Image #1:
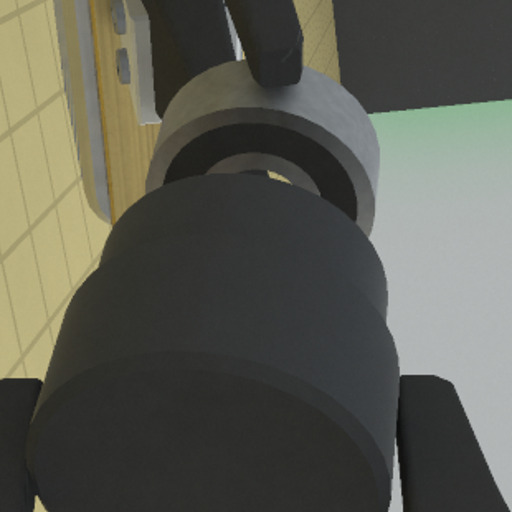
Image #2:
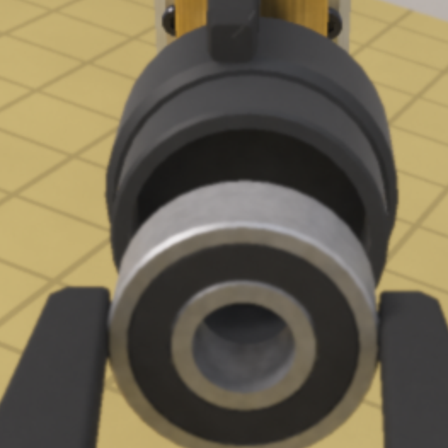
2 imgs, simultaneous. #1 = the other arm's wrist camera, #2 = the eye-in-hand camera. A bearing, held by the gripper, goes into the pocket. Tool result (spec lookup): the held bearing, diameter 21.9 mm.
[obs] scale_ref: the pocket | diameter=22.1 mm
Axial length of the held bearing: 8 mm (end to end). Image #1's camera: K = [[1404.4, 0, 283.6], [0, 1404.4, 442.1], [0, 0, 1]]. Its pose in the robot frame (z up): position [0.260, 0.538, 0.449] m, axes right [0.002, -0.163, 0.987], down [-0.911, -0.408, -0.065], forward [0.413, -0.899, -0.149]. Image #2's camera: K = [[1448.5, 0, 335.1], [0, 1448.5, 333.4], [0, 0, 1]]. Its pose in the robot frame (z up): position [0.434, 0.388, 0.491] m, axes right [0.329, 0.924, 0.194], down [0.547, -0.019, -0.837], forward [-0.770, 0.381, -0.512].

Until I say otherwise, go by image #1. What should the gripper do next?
It's lined up and straight, so push it straight in.
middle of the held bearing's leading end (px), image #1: [259, 205]
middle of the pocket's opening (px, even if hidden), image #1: [244, 287]
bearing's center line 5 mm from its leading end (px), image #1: [265, 173]
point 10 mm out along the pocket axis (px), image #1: [257, 217]
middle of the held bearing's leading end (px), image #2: [246, 301]
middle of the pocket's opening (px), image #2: [249, 242]
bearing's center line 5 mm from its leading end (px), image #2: [244, 329]
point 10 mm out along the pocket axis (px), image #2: [246, 291]
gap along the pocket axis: 11.8 mm
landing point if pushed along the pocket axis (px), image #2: [249, 242]
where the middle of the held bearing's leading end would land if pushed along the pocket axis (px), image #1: [244, 287]
